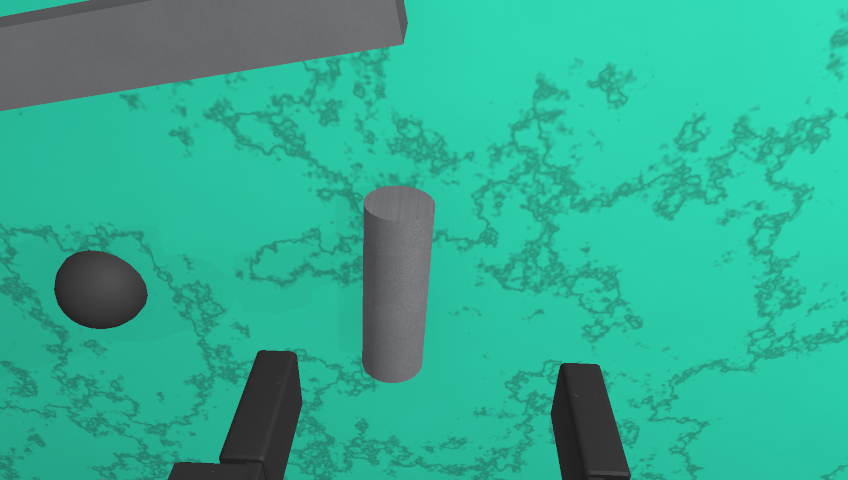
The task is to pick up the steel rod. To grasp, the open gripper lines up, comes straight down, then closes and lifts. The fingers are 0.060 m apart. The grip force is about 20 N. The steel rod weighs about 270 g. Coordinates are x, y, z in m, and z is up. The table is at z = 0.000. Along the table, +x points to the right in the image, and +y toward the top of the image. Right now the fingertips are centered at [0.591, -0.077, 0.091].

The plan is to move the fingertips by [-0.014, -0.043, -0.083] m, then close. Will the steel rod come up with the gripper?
Yes

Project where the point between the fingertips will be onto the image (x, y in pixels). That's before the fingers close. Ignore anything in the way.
[397, 301]

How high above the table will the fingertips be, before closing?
0.008 m
